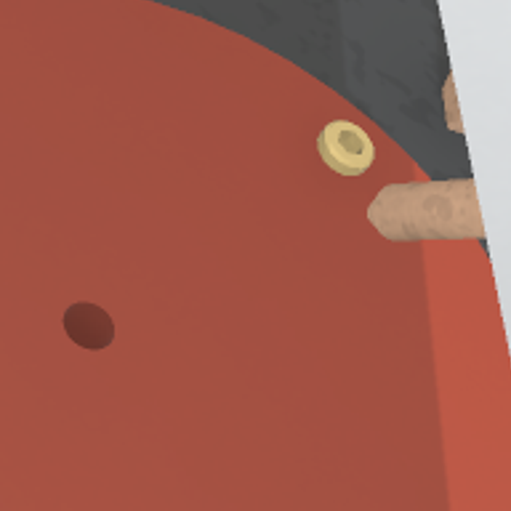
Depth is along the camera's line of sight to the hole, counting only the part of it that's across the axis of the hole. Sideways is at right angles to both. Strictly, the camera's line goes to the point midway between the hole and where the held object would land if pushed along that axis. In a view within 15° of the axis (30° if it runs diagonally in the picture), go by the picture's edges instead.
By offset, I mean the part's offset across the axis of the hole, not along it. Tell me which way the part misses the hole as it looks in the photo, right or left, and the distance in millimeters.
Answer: Right, 10.3 millimeters
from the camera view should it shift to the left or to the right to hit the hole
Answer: to the left
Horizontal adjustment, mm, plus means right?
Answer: -10.3 mm
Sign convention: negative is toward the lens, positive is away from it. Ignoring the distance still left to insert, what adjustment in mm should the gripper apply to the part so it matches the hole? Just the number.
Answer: -5.1
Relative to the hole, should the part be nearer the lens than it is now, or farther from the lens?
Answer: Nearer
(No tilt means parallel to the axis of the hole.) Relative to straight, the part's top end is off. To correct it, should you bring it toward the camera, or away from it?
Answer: away
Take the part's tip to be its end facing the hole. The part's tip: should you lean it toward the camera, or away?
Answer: toward
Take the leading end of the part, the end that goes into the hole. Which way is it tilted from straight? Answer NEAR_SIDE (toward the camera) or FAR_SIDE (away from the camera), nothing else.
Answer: FAR_SIDE
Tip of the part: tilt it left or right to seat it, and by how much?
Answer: Right by 25°
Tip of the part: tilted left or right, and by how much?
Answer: Left by 25°
